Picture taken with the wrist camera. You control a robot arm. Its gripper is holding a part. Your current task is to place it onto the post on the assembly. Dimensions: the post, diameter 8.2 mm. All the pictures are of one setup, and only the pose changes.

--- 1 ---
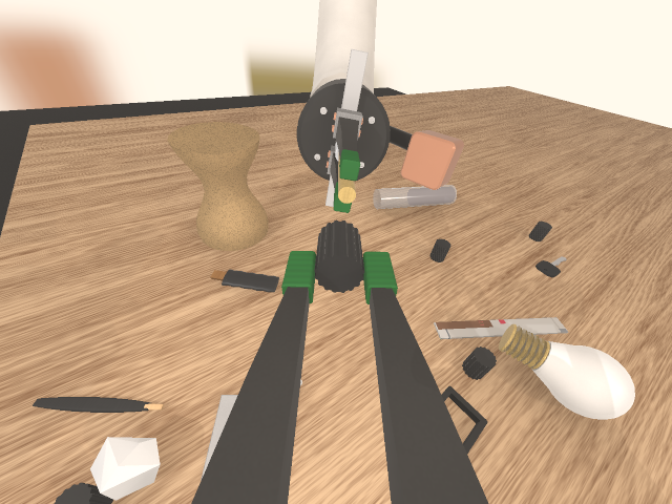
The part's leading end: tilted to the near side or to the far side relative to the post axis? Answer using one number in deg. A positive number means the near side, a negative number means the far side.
0.0

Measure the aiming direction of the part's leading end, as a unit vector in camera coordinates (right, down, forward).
[0.01, -0.58, 0.81]

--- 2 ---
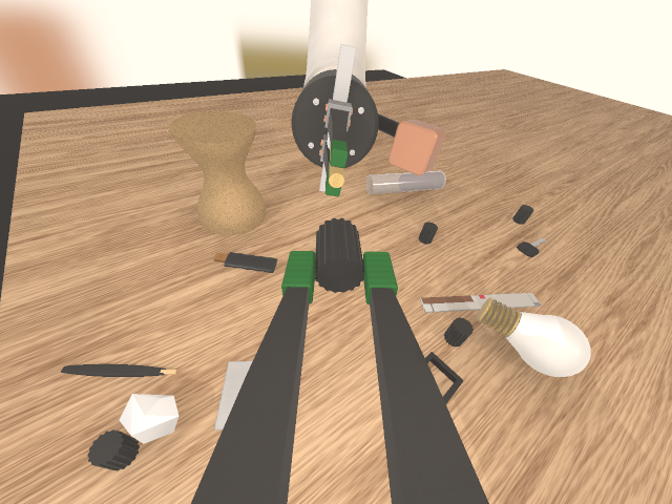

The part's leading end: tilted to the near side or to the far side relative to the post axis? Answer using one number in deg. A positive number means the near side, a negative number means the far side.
3.7

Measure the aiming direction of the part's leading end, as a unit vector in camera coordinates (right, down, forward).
[-0.04, -0.67, 0.74]

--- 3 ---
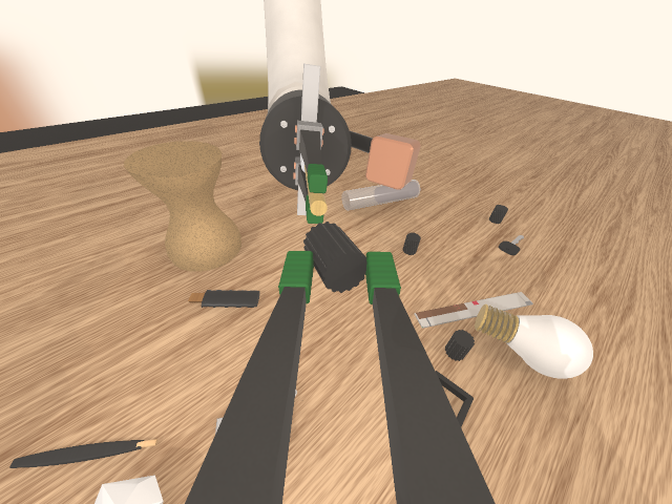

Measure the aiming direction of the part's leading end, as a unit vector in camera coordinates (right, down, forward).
[-0.38, -0.52, 0.77]

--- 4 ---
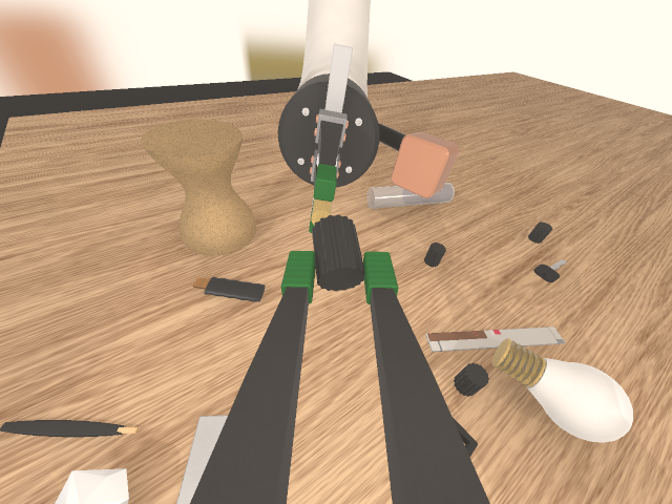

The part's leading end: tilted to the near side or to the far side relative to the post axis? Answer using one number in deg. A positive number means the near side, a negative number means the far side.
17.3

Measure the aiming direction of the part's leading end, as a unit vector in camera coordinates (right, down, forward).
[-0.13, -0.82, 0.55]

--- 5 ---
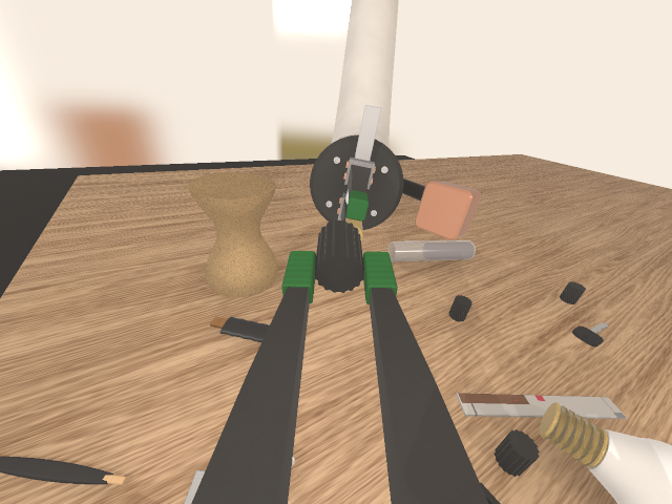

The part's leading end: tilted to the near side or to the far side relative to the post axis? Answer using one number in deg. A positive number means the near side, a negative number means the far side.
11.7

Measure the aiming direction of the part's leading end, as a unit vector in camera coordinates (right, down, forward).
[0.01, -0.59, 0.81]
